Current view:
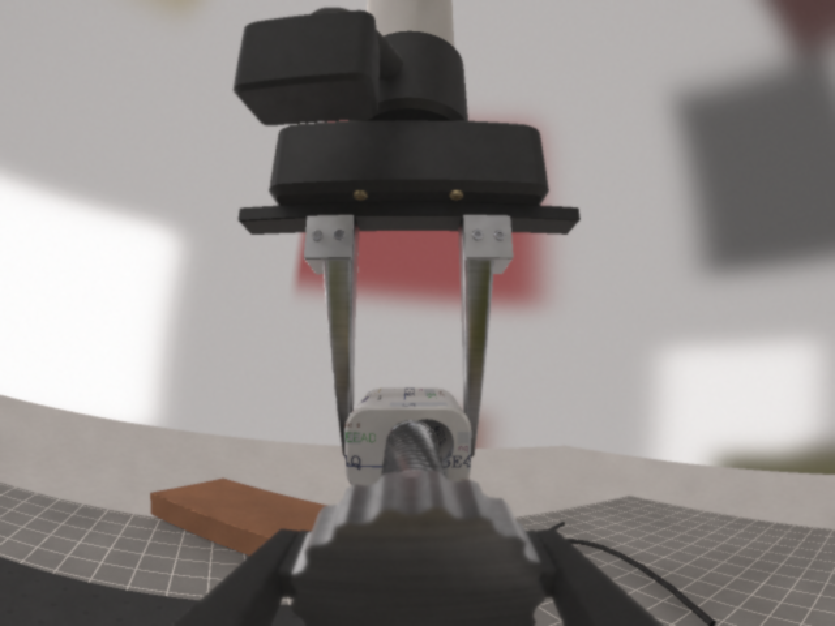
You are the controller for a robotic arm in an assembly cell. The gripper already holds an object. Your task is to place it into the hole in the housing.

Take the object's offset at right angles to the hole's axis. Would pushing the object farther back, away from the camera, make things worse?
No

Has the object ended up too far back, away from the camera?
No

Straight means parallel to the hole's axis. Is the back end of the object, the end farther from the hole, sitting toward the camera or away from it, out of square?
Away from it

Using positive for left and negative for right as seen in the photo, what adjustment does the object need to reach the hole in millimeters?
-4.5 mm
